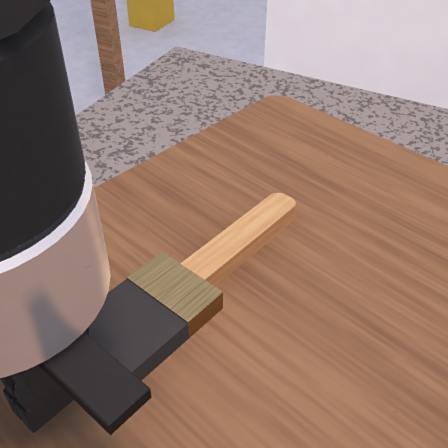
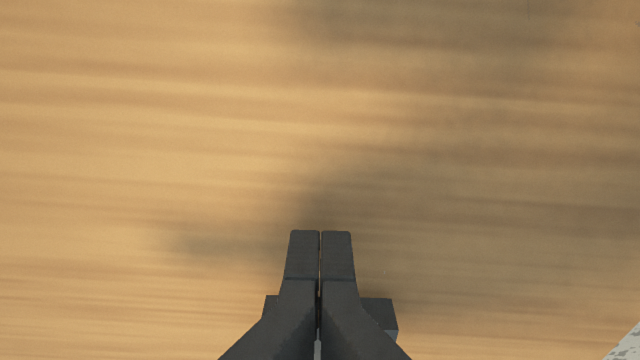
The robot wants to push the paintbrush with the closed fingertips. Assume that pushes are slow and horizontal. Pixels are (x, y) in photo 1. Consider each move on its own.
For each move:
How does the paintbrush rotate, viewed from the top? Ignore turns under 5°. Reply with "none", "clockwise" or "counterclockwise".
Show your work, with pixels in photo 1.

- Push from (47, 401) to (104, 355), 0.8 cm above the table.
Center of mass: (184, 285)
Looking along the push, its line passes 0.3 cm right of the center of mass.
That leaves almost no lever to turn it.
Answer: none

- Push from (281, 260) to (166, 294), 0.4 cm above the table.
Center of mass: (184, 285)
Looking along the push, its line passes 0.1 cm left of the center of mass.
That leaves almost no lever to turn it.
Answer: none

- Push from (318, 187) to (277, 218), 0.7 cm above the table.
Center of mass: (184, 285)
Looking along the push, its line passes 0.1 cm left of the center of mass.
That leaves almost no lever to turn it.
Answer: none

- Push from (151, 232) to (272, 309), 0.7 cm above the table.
Center of mass: (184, 285)
Looking along the push, its line passes 1.7 cm left of the center of mass.
Pushing on the left turns it clockwise.
Answer: clockwise

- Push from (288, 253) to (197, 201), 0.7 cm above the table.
Center of mass: (184, 285)
Looking along the push, its line passes 5.6 cm right of the center of mass.
Pushing on the right turns it counterclockwise.
Answer: counterclockwise

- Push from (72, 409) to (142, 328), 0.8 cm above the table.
Center of mass: (184, 285)
Looking along the push, its line passes 0.1 cm left of the center of mass.
That leaves almost no lever to turn it.
Answer: none

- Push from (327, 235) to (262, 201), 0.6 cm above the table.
Center of mass: (184, 285)
Looking along the push, its line passes 8.4 cm right of the center of mass.
Pushing on the right turns it counterclockwise.
Answer: counterclockwise

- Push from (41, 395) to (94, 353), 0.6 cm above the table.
Center of mass: (184, 285)
Looking along the push, its line passes 0.2 cm left of the center of mass.
That leaves almost no lever to turn it.
Answer: none
